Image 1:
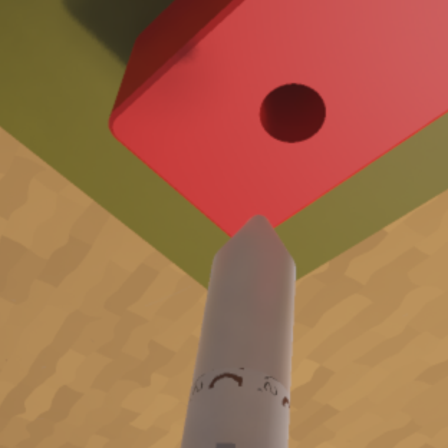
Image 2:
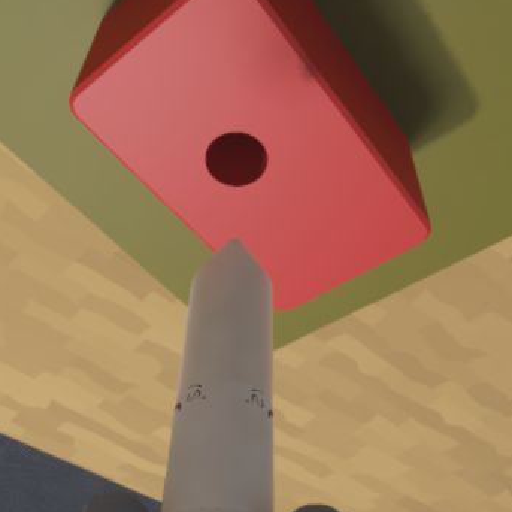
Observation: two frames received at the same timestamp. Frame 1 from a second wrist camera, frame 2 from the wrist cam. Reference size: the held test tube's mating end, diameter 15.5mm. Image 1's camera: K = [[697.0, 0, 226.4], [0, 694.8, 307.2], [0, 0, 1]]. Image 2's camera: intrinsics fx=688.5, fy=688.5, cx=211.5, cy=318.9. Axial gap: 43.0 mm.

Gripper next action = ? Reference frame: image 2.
Tilt the held test tube's rear end 2 degrees away from the viewer, pivoting on its leading end. Move the held test tube 0.7 mm to the left and 7.0 mm away from the viewer. Then push it straight in.
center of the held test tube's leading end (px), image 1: [259, 222]
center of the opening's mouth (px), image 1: [292, 114]
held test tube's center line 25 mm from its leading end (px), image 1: [249, 312]
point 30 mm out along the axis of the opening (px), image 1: [293, 186]
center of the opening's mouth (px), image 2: [236, 160]
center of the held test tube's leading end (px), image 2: [234, 245]
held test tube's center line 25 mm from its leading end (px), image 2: [229, 330]
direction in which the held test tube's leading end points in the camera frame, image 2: [0.06, -0.68, 0.73]
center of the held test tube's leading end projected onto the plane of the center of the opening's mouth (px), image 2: [240, 135]
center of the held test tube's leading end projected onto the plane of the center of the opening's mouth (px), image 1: [263, 111]

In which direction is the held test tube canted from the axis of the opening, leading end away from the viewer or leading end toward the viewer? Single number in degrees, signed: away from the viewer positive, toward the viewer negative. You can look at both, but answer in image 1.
0
